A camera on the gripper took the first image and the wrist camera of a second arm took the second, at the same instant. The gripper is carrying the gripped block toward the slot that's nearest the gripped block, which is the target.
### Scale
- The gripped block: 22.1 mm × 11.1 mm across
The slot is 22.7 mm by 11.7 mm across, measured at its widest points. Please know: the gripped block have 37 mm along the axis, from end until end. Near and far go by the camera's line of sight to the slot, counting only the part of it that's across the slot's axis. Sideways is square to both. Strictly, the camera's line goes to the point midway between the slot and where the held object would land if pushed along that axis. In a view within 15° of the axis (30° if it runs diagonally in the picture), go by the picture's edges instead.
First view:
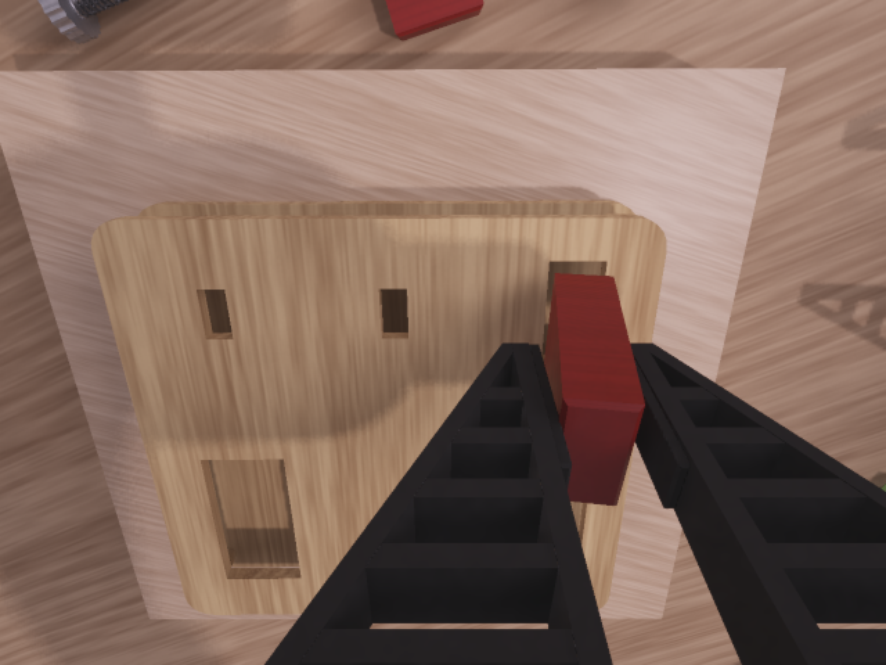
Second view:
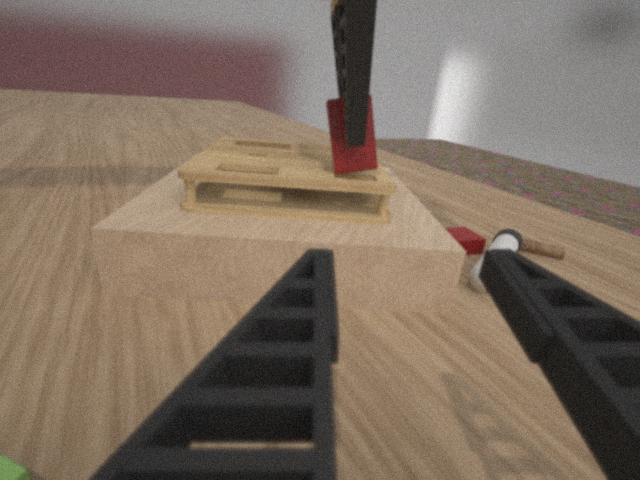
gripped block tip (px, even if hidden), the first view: (576, 319)
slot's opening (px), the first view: (573, 313)
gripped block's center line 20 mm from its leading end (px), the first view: (583, 384)
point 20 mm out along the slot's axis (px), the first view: (598, 356)
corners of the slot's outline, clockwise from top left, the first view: (549, 261), (607, 261), (595, 361), (541, 362)
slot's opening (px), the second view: (355, 176)
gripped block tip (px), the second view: (355, 171)
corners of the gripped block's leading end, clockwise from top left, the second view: (335, 172), (373, 167), (376, 169), (336, 174)
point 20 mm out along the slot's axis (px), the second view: (359, 138)
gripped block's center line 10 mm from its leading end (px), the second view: (353, 151)
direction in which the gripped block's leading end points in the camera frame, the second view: [0.13, 0.96, 0.26]
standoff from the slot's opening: 3.0 mm
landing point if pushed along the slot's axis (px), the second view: (354, 176)
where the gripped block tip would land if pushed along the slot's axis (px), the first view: (573, 314)
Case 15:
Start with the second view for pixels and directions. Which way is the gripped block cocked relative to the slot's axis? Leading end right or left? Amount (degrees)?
right, 13°
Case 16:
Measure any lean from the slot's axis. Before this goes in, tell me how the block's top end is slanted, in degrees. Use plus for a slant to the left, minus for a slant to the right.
+13°
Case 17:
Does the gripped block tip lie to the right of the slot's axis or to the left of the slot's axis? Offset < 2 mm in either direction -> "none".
none
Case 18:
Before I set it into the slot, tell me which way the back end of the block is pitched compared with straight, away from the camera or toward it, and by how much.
Away from the camera by 6°
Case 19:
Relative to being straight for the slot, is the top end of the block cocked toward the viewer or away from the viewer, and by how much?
Away from the viewer, 6°
